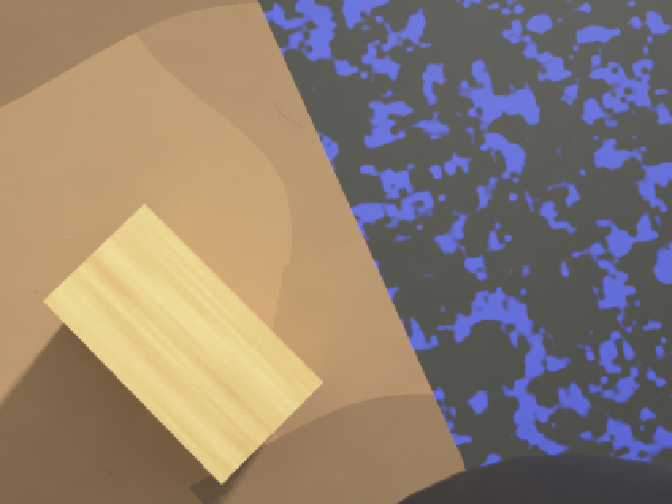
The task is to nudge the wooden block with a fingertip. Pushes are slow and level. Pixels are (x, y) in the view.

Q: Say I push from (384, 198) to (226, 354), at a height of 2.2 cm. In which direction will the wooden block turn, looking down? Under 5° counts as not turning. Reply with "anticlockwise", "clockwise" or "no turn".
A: clockwise
